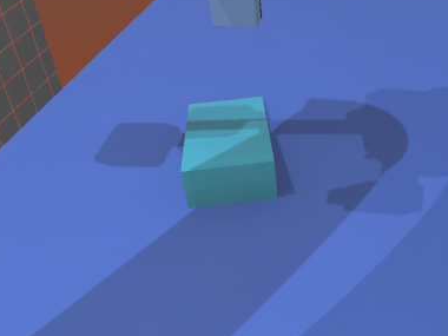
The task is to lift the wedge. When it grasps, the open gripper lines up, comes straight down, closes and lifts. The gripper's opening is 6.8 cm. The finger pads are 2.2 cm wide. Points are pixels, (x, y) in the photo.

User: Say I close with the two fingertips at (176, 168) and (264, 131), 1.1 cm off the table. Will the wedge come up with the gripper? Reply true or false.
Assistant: false
